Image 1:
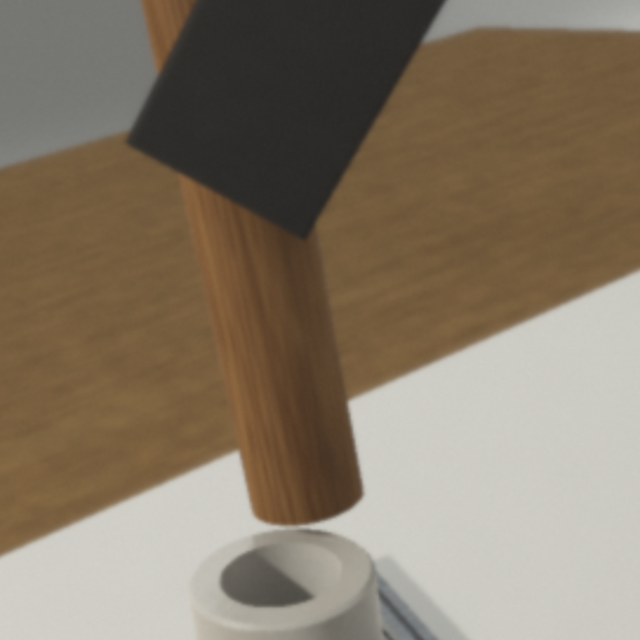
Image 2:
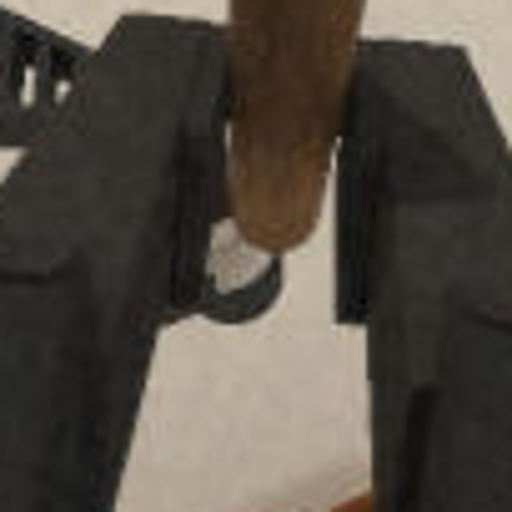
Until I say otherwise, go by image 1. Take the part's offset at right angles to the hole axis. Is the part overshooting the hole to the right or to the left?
right

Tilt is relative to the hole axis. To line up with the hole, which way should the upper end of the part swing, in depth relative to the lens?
Toward the lens

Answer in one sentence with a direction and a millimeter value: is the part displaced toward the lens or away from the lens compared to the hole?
It is displaced 9 mm away from the lens.

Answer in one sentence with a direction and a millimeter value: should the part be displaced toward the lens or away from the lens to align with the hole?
It should be displaced 9 mm toward the lens.

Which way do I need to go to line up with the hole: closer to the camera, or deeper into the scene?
Closer to the camera.

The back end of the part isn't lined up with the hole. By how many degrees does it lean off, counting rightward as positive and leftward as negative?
-3°

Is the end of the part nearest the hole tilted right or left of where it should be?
right
